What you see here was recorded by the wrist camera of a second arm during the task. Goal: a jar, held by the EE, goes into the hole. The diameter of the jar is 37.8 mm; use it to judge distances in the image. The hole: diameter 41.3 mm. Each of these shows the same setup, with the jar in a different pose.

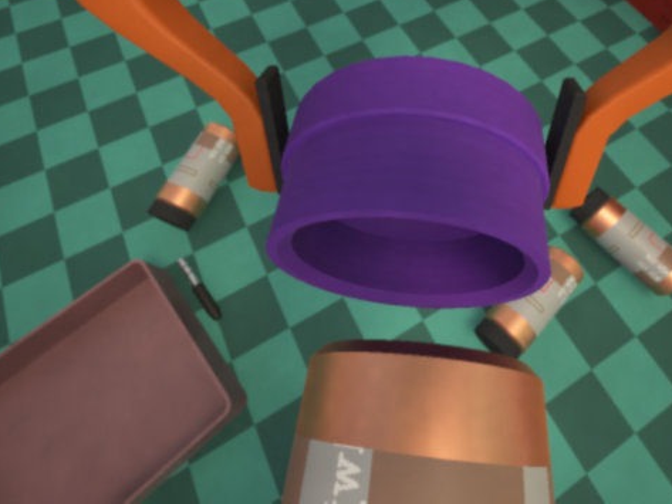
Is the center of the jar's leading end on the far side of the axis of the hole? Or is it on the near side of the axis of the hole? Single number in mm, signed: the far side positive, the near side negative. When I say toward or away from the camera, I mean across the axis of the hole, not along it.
4.7

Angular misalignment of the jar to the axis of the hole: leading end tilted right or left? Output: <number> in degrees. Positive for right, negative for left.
0.0

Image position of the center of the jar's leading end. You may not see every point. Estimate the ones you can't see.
(423, 359)

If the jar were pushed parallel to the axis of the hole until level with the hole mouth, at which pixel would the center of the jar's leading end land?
(427, 282)

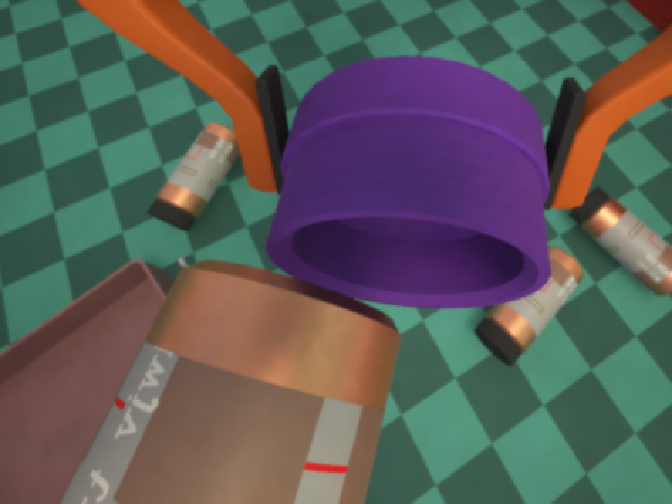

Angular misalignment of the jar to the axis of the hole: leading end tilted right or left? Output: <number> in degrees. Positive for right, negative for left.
7.9

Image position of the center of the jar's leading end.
(297, 295)

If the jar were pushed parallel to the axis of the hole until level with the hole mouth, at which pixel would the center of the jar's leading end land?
(305, 262)

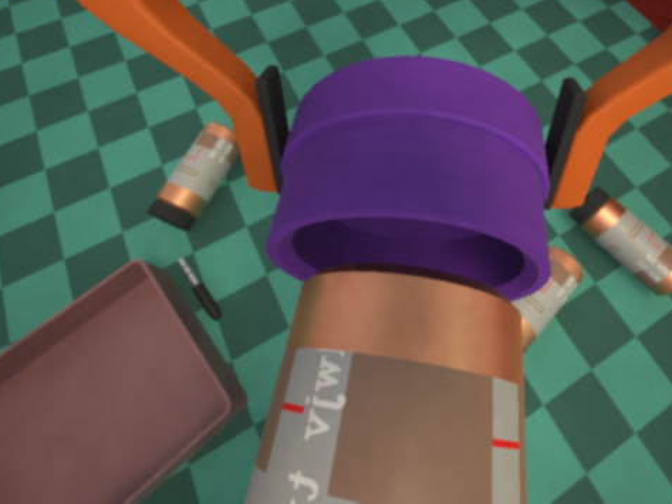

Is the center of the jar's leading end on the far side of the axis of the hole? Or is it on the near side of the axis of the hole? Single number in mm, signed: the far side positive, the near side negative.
2.0

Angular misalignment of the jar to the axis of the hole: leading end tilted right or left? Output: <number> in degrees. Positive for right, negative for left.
2.5

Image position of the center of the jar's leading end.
(410, 295)

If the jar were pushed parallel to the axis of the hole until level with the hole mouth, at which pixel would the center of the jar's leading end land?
(411, 277)

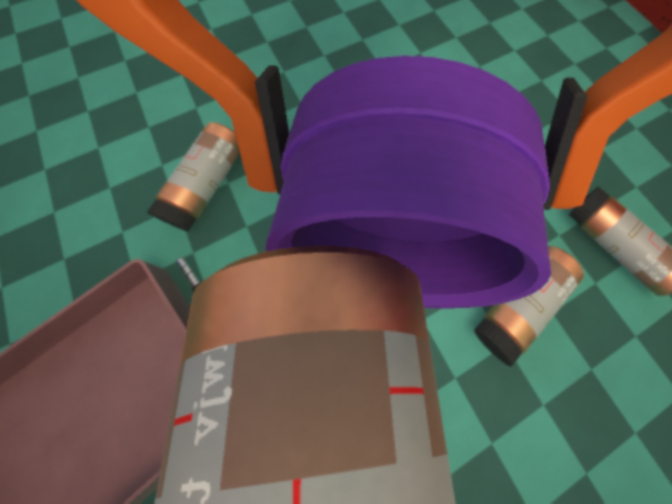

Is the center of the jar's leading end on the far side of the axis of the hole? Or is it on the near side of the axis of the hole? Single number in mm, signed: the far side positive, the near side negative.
2.7

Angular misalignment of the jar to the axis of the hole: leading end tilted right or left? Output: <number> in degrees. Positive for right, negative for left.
-11.9

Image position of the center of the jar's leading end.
(312, 287)

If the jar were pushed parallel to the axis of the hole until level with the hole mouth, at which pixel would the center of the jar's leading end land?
(317, 265)

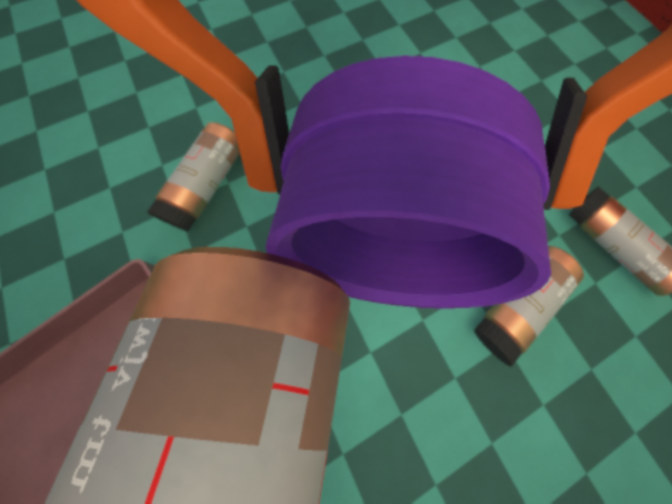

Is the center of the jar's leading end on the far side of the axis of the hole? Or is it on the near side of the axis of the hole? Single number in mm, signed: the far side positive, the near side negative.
16.2

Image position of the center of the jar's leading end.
(259, 281)

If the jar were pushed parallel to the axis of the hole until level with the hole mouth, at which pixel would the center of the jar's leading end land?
(261, 275)

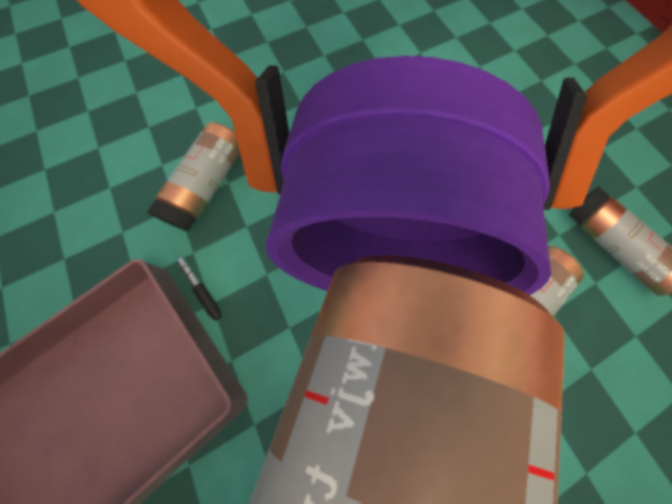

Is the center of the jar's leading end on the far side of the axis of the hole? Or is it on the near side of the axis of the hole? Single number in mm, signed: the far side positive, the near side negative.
-1.1

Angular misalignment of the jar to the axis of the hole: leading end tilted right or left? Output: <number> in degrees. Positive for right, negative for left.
10.0

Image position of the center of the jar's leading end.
(444, 298)

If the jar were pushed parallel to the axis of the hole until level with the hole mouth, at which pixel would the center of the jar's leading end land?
(444, 274)

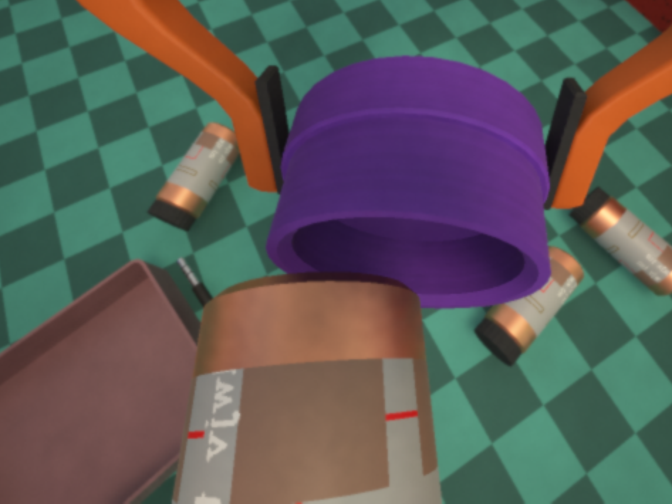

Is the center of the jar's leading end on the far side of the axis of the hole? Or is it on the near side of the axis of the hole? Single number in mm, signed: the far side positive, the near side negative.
6.9

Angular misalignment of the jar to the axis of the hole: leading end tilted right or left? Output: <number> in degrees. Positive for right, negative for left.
-10.3

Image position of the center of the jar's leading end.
(317, 297)

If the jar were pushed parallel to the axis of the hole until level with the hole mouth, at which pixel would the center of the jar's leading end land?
(322, 273)

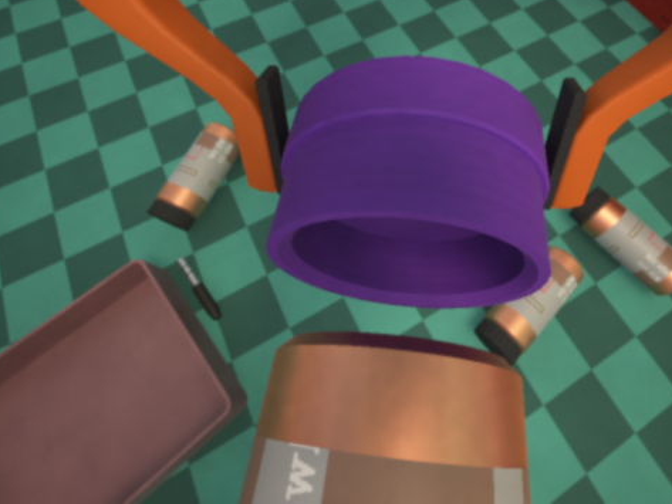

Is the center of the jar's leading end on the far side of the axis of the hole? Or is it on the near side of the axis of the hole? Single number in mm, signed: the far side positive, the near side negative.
0.0

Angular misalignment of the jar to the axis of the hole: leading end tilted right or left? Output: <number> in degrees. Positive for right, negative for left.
0.0

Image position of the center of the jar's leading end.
(397, 354)

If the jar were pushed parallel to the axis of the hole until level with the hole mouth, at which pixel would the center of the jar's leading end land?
(404, 272)
